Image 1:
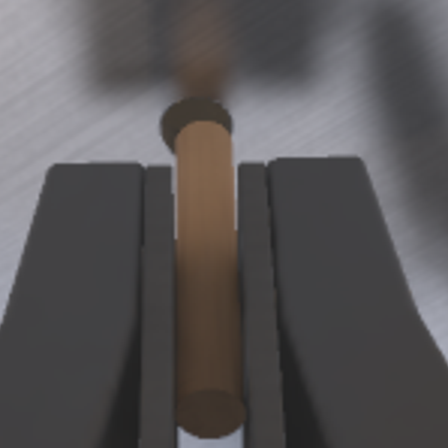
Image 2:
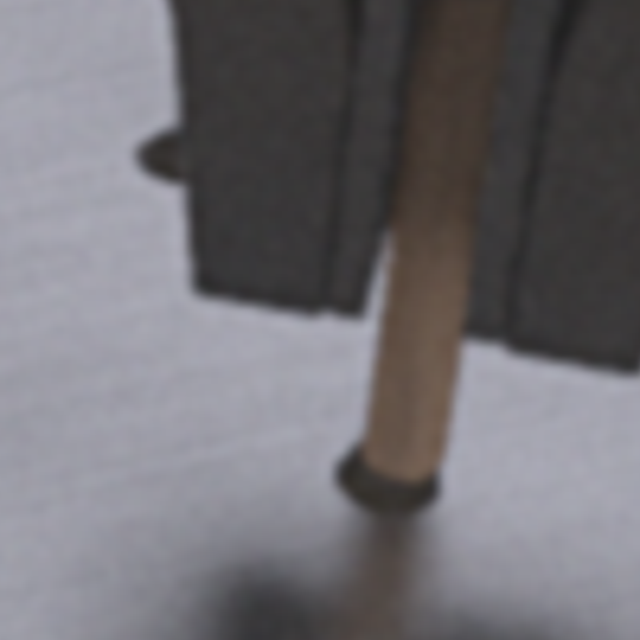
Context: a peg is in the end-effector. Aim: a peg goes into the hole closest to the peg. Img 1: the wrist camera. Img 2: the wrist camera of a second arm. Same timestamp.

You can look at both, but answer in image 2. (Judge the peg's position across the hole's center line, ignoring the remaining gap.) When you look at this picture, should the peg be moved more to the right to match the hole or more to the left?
left

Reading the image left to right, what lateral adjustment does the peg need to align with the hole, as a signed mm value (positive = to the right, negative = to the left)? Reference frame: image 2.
-0.6 mm

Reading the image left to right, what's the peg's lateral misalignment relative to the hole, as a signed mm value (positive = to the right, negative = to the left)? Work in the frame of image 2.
+0.6 mm
